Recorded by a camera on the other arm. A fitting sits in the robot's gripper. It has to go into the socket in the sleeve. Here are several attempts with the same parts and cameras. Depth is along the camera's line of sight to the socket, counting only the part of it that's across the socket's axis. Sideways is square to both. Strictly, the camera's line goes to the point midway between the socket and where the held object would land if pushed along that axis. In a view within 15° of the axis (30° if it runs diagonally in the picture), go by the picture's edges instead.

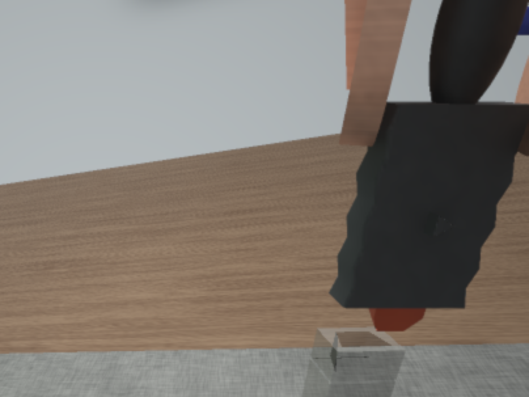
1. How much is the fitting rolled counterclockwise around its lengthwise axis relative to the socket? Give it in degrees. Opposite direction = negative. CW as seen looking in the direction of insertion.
-2
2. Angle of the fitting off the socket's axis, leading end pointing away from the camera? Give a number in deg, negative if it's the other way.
0
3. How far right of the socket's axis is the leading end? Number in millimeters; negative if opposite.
3.6
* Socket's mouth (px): [359, 338]
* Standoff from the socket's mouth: 5.4 mm

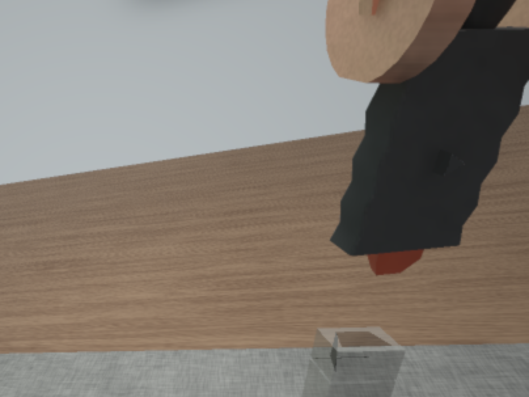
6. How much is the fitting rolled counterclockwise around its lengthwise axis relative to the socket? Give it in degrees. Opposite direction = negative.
7
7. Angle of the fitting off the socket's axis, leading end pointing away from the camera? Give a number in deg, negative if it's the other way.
6
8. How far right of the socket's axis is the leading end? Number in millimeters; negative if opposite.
0.8
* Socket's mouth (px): [359, 338]
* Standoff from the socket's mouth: 15.2 mm

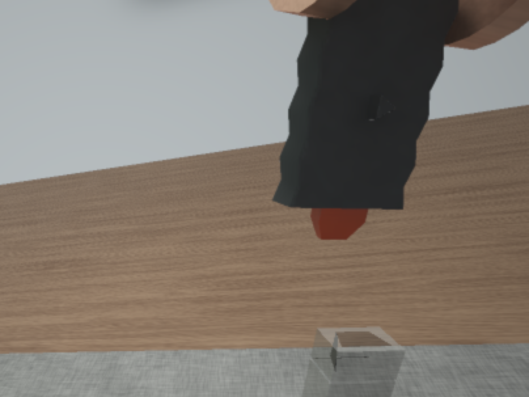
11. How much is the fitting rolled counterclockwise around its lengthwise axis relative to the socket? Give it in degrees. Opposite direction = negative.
8
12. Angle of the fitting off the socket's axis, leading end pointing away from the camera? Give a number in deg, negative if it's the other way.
-6
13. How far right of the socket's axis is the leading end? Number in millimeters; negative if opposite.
-8.6
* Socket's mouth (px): [359, 338]
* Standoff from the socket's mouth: 21.7 mm

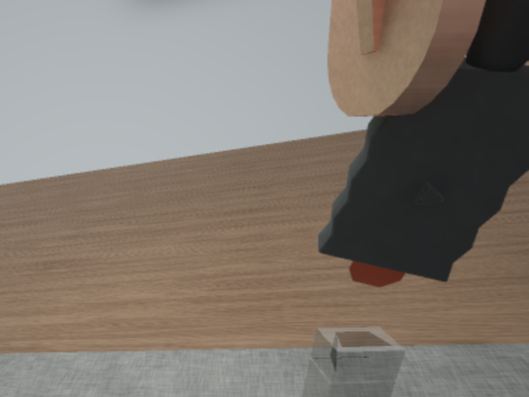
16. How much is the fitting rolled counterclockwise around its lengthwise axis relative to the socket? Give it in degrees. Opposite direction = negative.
-22
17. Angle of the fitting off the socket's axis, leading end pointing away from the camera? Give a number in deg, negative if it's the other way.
13
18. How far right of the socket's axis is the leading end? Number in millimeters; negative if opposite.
-1.5
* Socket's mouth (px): [359, 338]
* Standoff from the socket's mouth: 12.1 mm

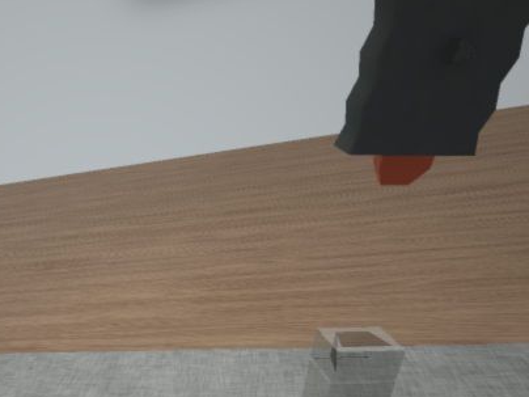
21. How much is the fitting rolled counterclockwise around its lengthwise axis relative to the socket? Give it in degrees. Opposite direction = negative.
-1
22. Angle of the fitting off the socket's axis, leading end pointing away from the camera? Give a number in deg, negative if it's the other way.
6
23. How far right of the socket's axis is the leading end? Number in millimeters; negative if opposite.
-1.7
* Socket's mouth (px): [359, 338]
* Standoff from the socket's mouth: 30.1 mm

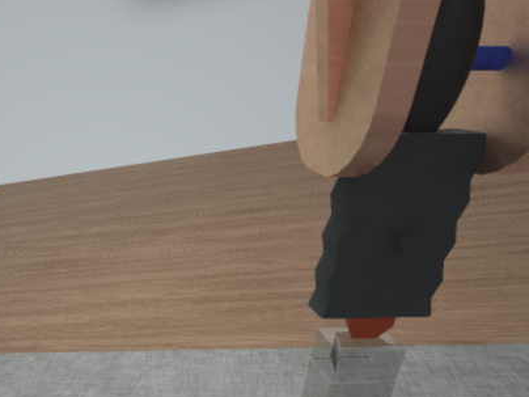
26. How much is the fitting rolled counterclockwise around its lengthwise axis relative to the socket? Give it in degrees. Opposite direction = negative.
0
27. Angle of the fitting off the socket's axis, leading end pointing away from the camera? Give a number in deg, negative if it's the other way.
0
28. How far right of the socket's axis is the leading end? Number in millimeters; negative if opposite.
0.0
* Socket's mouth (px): [359, 338]
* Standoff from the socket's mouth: 0.8 mm

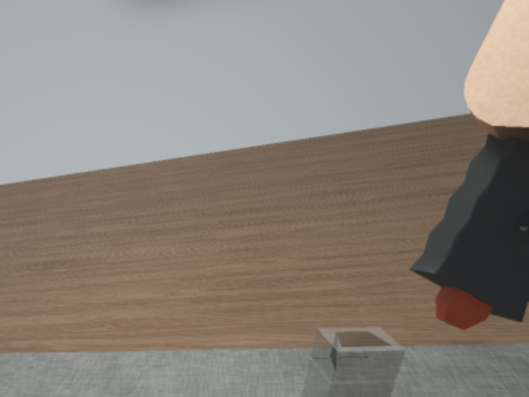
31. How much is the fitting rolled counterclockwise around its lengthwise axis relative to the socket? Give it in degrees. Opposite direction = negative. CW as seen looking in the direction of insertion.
0
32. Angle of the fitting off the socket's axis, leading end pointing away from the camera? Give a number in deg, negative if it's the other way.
-30
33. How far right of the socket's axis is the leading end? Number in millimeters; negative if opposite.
12.6
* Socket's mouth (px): [359, 338]
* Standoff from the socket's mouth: 5.4 mm

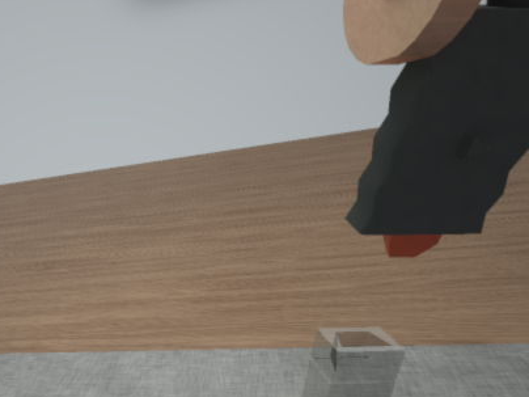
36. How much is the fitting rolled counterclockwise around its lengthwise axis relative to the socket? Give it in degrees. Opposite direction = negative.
0
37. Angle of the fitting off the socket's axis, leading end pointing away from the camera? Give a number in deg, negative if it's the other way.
8
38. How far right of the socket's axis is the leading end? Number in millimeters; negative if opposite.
2.3
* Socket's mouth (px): [359, 338]
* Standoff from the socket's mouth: 18.0 mm
